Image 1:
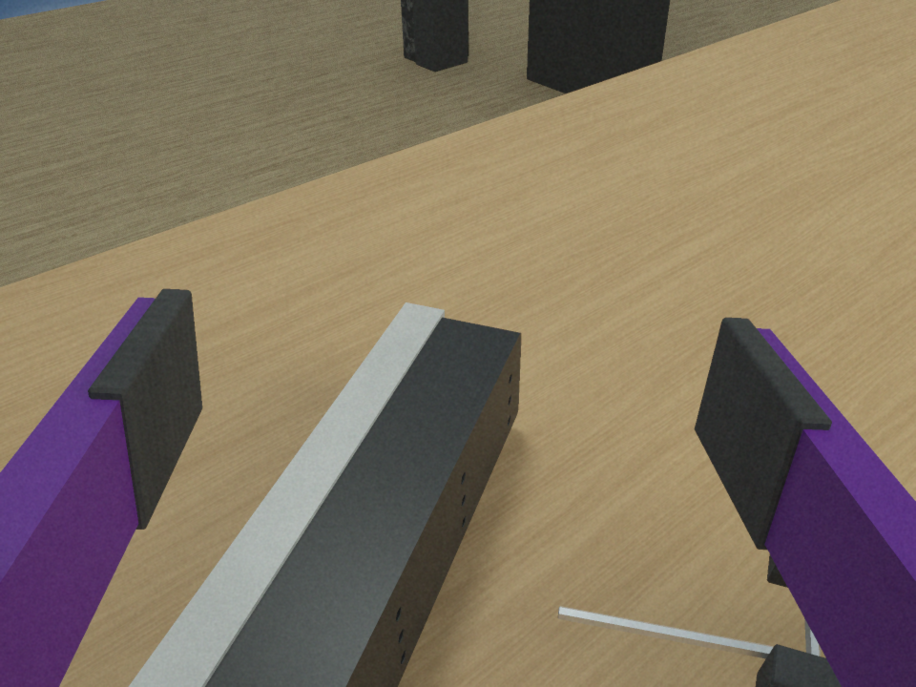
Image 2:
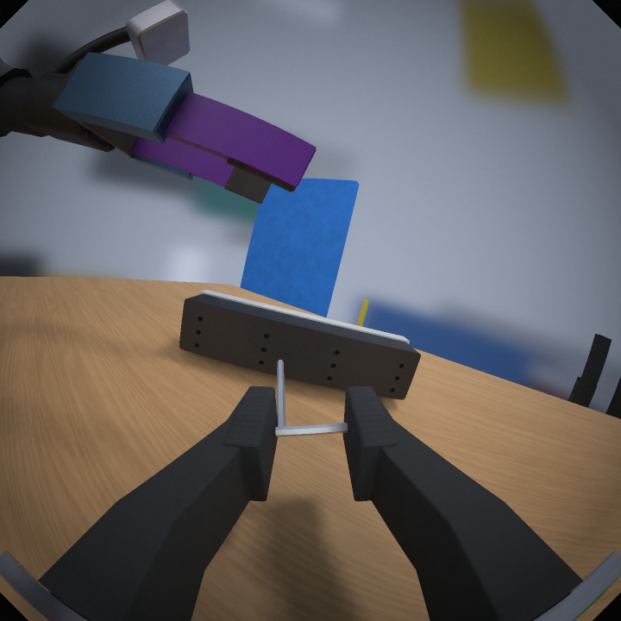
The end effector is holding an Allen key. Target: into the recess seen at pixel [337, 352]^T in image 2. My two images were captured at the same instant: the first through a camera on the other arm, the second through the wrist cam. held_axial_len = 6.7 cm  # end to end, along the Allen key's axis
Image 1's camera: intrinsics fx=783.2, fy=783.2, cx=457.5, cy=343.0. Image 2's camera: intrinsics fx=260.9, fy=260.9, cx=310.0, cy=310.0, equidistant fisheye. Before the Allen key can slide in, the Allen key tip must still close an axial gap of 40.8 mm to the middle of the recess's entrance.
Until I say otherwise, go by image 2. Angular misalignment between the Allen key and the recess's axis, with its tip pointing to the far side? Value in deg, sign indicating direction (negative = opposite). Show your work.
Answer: Tip at [280, 362]
50 mm back along its center line: [280, 408]
If it were straight, that would be at [266, 407]
The difference has a component of 1.4 px to the far side
At about 2.14 px/mm, that's 1.4 / 2.14 = 0.7 mm
Its tail end leans asin(0.7 / 50) = 1° that way, so its tip points to the near side
=> -1

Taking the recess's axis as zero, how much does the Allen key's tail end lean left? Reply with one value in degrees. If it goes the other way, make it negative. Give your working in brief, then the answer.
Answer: Tip at [280, 362]
50 mm back along its center line: [280, 408]
If it were straight, that would be at [266, 407]
The difference has a component of 13.6 px right
At about 2.51 px/mm, that's 13.6 / 2.51 = 5.4 mm
Its tail end leans asin(5.4 / 50) = 6° that way, so its tip points left
=> -6

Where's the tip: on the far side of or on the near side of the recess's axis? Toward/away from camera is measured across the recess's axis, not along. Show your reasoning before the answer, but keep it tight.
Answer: Image 2: tip at [280, 362], recess at [337, 352]
Image 1: tip at [558, 612], recess at [463, 478]
Let g be the gap along the axis, d the offset away from image 2's camera, and s the offset to the right in image 2
s ≈ -36.2 mm
In image 2 it looks -3.7 mm out along the axis: 0.34 g + 0.9 d + 0.26 s = -3.7
In image 1 it looks 33.9 mm out along the axis: 0.97 g + 0.21 d + 0.1 s = 33.9
Solving: g = 40.6 mm, d = -9.0 mm
=> near side

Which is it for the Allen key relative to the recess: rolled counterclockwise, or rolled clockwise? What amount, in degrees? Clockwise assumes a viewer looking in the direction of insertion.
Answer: Unclear from this view: probably between 2° counterclockwise and 44° counterclockwise. A closer look or another angle would help.
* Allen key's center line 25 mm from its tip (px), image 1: [652, 630]
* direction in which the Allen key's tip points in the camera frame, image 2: [-0.11, -0.18, 0.98]
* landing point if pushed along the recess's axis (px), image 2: [286, 341]
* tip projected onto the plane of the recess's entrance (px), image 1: [419, 571]

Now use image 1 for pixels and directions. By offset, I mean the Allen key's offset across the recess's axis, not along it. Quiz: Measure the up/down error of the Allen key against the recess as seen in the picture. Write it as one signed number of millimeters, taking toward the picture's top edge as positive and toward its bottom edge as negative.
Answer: -29.9 mm
